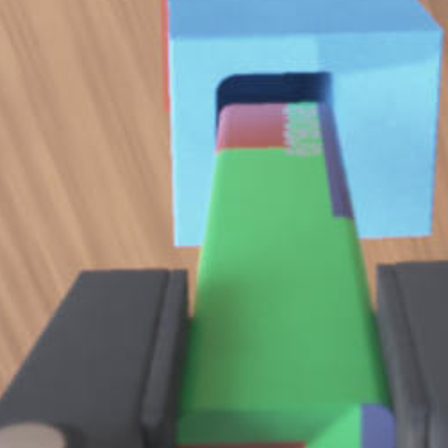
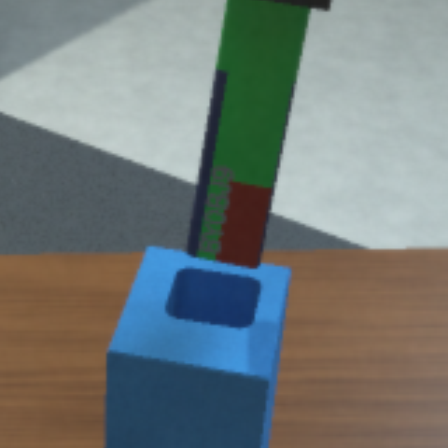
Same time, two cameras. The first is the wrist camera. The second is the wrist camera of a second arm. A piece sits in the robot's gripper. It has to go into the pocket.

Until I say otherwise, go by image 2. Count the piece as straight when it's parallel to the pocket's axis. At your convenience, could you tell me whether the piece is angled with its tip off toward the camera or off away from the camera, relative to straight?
Toward
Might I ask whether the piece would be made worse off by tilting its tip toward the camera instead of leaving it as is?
Yes
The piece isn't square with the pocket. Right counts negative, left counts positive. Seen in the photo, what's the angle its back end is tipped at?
-4°
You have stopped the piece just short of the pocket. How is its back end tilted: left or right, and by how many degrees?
Right, 4°
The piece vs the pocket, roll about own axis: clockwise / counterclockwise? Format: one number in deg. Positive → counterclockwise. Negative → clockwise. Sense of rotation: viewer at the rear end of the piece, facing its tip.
+1
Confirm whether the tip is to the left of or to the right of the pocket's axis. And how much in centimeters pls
0.1 cm right
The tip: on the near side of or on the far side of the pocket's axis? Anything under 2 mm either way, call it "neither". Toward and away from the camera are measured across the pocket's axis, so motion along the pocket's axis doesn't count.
neither
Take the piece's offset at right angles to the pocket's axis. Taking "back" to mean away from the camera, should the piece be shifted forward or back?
forward
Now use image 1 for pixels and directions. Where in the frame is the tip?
(279, 158)
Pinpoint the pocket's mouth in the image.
(279, 133)
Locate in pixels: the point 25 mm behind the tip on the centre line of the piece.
(281, 237)
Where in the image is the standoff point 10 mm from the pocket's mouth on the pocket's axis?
(287, 162)
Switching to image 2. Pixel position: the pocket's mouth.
(213, 297)
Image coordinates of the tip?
(226, 245)
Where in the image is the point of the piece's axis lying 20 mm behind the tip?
(242, 152)
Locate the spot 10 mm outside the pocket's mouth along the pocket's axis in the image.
(217, 255)
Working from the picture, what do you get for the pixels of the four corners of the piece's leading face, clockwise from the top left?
(195, 221), (265, 235), (258, 270), (184, 255)
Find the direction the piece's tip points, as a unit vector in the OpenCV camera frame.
[-0.11, 0.87, 0.48]
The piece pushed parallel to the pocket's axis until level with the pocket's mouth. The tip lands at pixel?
(221, 294)
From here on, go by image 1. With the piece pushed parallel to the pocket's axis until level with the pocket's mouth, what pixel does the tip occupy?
(270, 124)
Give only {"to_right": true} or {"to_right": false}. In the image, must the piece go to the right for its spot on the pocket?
{"to_right": true}
